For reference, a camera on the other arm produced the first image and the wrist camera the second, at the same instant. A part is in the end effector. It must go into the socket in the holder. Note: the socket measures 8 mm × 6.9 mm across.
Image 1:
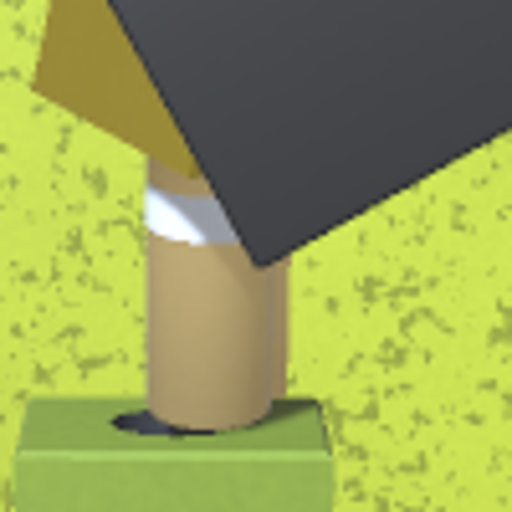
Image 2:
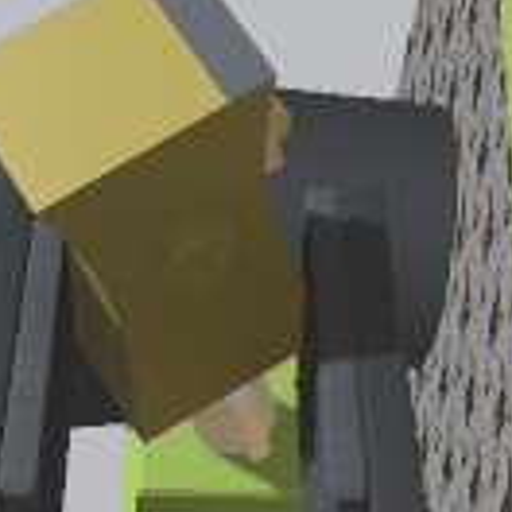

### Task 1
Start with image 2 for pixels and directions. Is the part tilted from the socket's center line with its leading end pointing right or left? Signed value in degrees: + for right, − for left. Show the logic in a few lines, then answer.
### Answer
Leading end at x=235, y=417
30 mm back along its center line: x=164, y=225
If it were straight, that would be at x=248, y=220
The difference has a component of 83.4 px left
At about 15.06 px/mm, that's 83.4 / 15.06 = 5.5 mm
Its tail end leans asin(5.5 / 30) = 11° that way, so its leading end points right
So: 11

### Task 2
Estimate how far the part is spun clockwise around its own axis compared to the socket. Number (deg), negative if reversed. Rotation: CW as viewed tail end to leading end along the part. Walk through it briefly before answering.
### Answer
Across its leading end, its midline runs from x=199, y=438 to x=271, y=396
Matched to the socket, that would run from x=193, y=419 to x=276, y=414
So it's rolled about 30° counterclockwise
So: -30

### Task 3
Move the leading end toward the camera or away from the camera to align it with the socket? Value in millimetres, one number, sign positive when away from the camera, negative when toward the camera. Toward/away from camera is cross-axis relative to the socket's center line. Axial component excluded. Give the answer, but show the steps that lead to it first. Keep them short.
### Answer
Image 2: leading end at x=235, y=417, socket at x=228, y=400
Image 1: leading end at x=208, y=406, socket at x=174, y=422
Let g be the gap along the axis, d the offset away from image 2's camera, and s the offset to the right in image 2
s ≈ 0.6 mm
In image 2 it looks -1.3 mm out along the axis: 0.44 g + 0.9 d = -1.3
In image 1 it looks 0.8 mm out along the axis: 0.98 g + 0.01 d + 0.21 s = 0.8
Solving: g = 0.7 mm, d = -1.8 mm
So: 1.8

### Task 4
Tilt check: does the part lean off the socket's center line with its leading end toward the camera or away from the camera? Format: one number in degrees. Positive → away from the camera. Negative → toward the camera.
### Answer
1
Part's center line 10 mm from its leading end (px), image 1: x=210, y=226
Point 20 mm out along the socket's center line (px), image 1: x=174, y=34
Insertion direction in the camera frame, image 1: [-0.01, 0.94, 0.35]
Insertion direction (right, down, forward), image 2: [-0.04, 0.46, 0.89]
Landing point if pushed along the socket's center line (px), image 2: x=234, y=421
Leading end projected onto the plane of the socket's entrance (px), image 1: x=208, y=420
